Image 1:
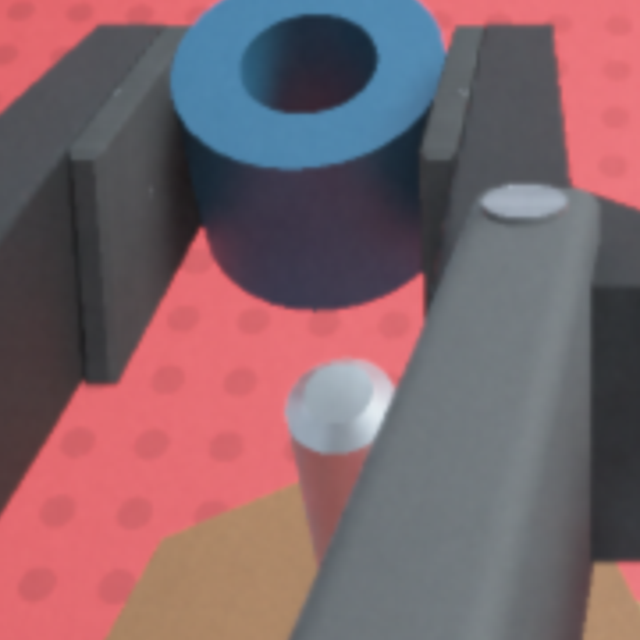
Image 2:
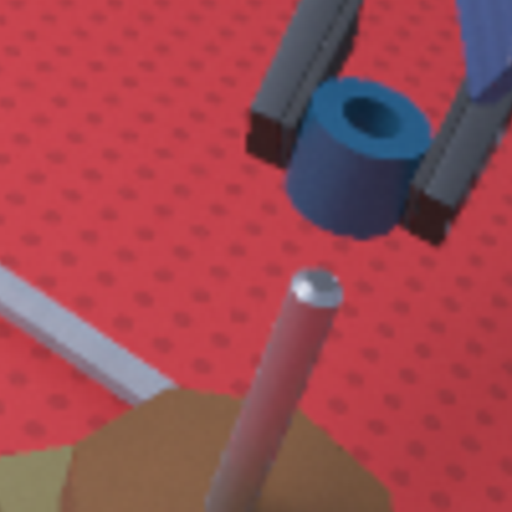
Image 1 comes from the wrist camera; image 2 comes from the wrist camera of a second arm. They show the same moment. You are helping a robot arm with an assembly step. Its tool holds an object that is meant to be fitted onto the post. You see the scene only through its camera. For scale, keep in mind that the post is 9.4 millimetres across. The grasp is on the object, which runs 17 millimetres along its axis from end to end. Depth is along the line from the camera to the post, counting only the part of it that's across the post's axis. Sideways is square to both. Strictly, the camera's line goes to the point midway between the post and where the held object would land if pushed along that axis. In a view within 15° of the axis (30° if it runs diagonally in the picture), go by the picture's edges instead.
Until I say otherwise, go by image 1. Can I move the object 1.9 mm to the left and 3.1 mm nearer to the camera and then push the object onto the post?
Yes. It's already straight, so go ahead.
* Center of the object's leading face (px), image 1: (332, 209)
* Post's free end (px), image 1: (338, 393)
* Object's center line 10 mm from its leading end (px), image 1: (318, 125)
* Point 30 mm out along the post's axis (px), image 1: (298, 164)
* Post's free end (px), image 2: (320, 280)
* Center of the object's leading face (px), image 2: (342, 198)
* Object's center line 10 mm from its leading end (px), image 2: (360, 151)
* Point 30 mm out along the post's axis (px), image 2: (372, 145)
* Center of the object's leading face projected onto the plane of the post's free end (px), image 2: (307, 288)
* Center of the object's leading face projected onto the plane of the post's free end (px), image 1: (355, 358)
